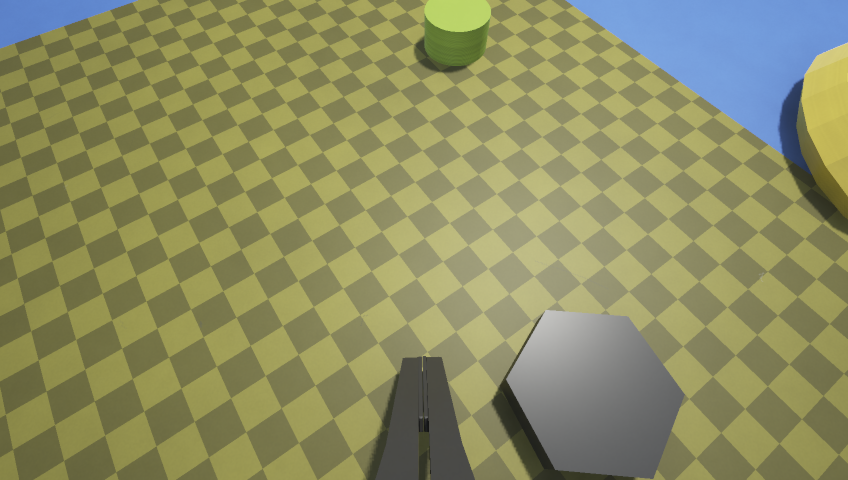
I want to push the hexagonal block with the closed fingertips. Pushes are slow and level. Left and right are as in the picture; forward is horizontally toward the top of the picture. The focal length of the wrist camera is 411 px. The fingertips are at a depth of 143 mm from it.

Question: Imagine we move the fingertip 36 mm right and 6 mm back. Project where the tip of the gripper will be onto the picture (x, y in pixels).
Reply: (527, 381)

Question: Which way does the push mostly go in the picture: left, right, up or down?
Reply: right

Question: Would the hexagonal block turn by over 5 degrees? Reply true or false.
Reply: false

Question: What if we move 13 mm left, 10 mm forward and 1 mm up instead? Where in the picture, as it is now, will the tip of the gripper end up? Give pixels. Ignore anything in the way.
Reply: (387, 331)
